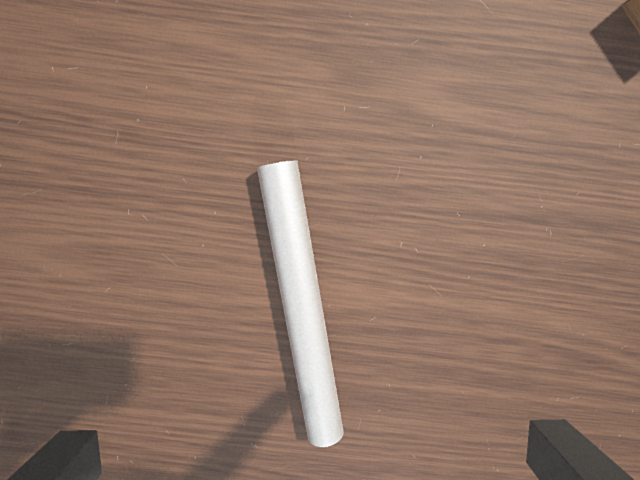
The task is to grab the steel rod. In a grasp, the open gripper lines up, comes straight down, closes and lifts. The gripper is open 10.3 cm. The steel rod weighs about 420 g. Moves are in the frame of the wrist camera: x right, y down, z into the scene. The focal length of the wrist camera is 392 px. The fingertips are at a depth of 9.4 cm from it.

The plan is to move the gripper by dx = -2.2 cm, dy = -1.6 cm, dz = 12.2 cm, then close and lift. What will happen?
It's held firmly, and lifts cleanly.

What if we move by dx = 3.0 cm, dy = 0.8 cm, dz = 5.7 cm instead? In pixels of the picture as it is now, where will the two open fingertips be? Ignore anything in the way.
[262, 394] and [529, 388]

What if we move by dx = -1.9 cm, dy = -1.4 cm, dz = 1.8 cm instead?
[70, 367] and [430, 359]
